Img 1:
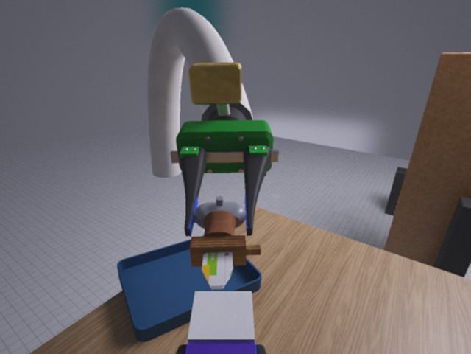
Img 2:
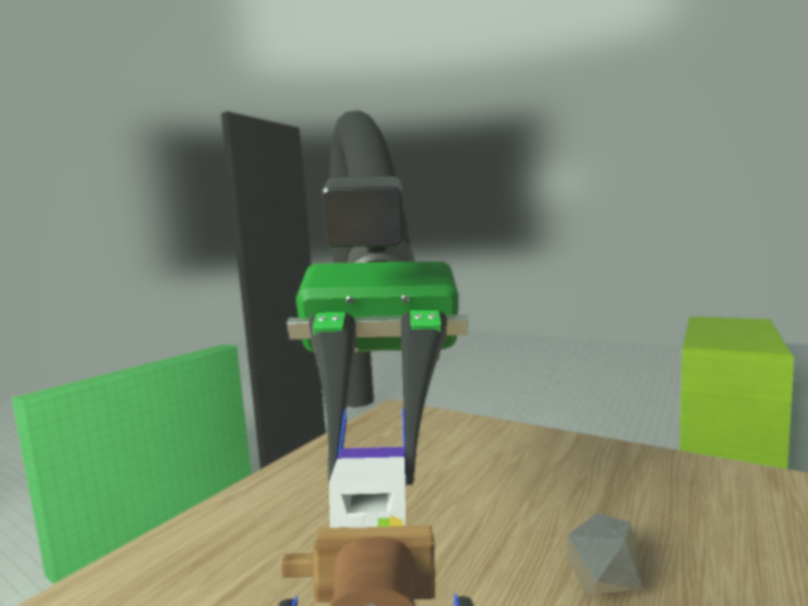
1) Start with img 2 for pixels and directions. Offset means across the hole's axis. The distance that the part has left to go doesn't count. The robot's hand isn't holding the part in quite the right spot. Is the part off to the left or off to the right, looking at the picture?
It's off to the right.
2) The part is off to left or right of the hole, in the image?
Right
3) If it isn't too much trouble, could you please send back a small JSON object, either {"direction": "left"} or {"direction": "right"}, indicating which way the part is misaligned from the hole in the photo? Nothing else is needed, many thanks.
{"direction": "right"}
